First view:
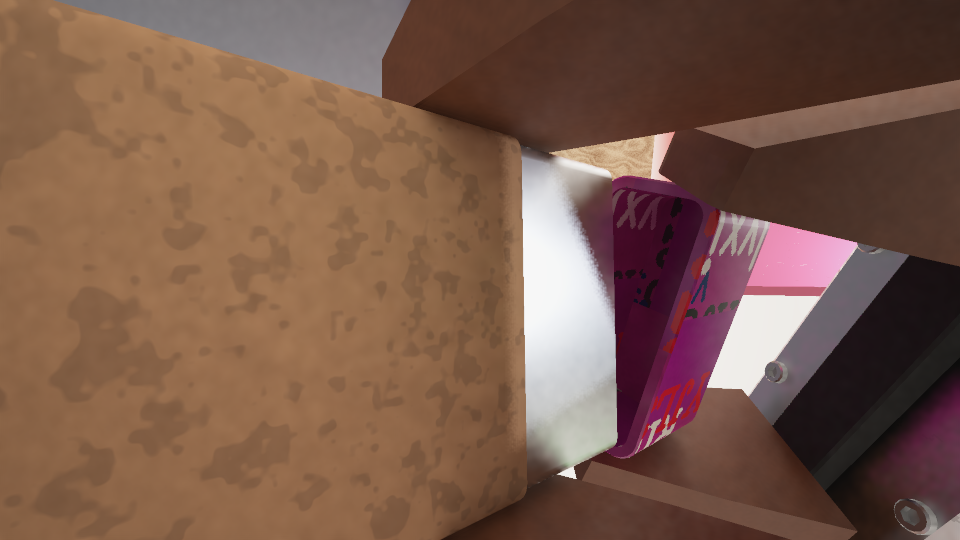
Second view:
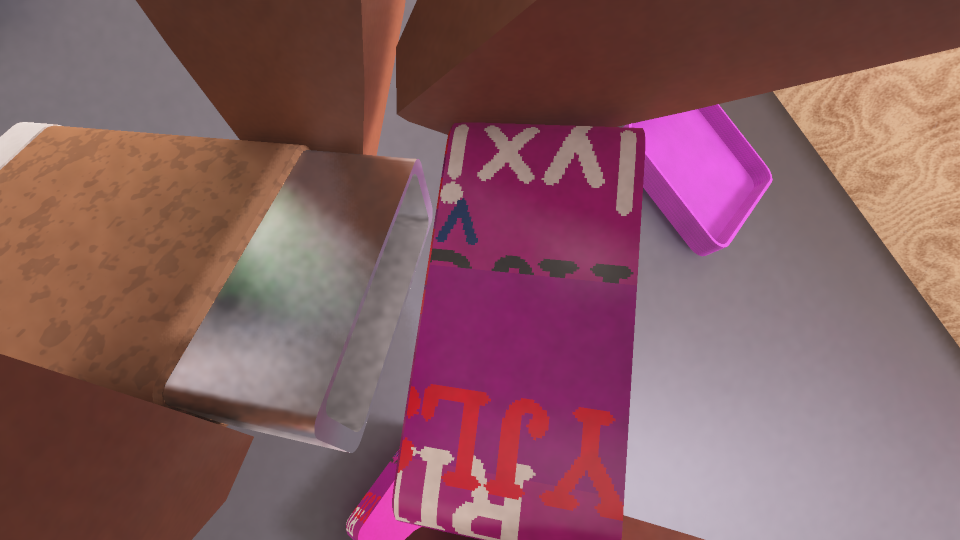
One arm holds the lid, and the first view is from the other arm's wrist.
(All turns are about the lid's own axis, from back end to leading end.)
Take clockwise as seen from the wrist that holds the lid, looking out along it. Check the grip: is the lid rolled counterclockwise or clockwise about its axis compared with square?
clockwise
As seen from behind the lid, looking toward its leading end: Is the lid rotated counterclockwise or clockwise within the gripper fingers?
clockwise
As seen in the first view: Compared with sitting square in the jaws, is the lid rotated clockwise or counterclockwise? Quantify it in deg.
counterclockwise, 10 degrees
